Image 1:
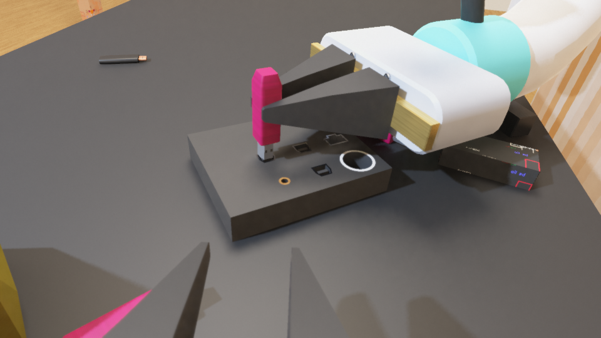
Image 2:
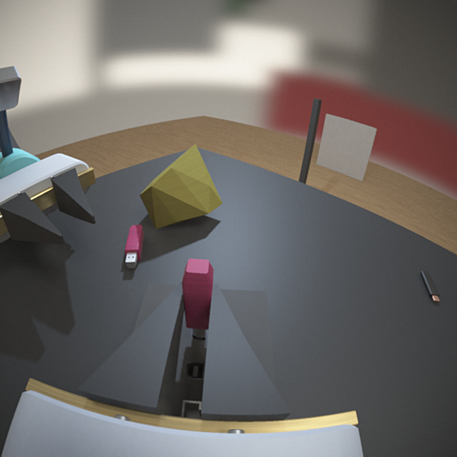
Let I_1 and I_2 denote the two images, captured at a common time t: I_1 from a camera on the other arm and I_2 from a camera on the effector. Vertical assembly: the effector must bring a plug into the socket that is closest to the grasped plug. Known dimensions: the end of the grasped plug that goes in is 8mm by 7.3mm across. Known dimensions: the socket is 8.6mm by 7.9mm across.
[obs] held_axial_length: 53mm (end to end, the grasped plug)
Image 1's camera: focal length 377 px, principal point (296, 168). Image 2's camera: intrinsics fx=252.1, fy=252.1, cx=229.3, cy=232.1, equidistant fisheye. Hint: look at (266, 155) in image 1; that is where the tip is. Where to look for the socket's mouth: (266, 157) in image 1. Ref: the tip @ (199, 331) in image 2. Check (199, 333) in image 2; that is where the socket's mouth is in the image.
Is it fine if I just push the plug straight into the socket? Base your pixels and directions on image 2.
Yes. It's lined up and straight, so slide it straight in.
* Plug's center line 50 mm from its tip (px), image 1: (266, 76)
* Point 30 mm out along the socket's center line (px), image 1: (267, 112)
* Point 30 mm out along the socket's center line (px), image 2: (198, 301)
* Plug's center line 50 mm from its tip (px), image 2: (198, 270)
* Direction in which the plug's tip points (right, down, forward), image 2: [-0.07, 0.82, 0.57]
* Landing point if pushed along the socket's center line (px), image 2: (199, 332)
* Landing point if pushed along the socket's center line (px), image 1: (266, 157)
